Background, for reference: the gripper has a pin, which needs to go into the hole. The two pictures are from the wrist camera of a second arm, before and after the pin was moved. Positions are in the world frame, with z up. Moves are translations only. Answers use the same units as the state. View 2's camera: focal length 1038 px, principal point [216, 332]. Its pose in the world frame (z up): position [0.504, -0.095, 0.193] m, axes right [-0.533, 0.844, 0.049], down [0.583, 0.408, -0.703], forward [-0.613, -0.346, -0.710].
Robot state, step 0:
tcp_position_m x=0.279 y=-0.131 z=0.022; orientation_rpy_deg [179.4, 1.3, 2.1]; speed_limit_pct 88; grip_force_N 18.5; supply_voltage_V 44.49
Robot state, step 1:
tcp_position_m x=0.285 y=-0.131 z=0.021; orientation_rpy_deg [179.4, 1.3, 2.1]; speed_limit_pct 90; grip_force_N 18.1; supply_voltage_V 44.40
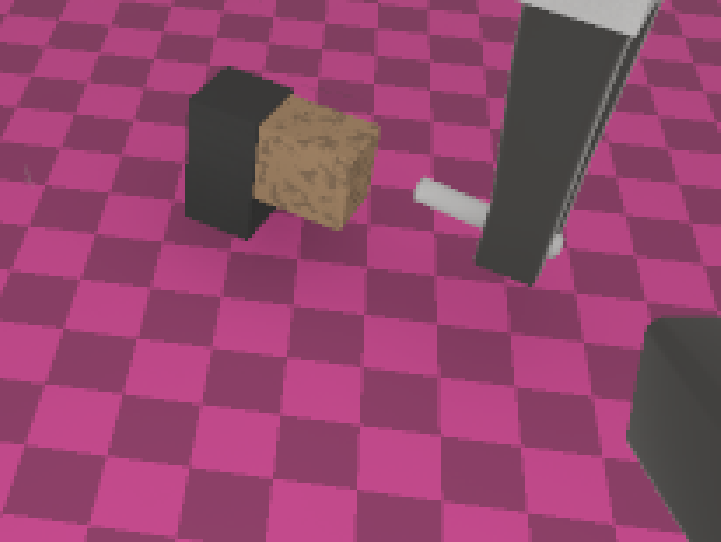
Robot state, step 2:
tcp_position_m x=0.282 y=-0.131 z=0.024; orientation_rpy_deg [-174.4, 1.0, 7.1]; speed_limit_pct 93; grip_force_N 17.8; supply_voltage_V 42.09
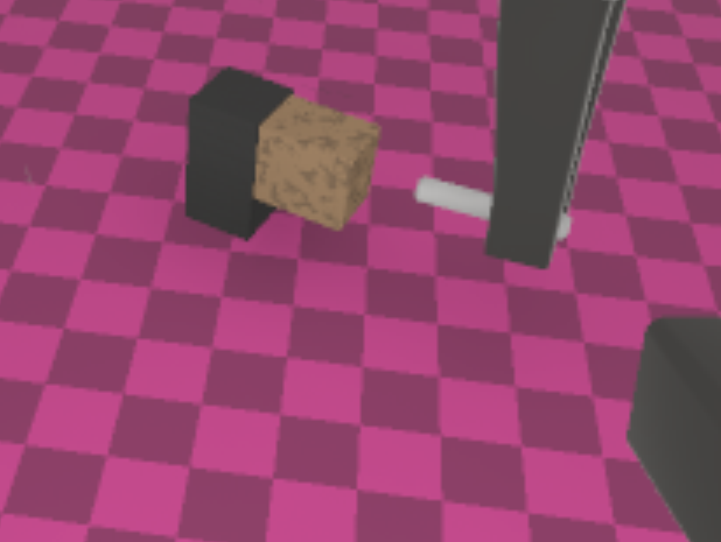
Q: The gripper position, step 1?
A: x=0.285 y=-0.131 z=0.021
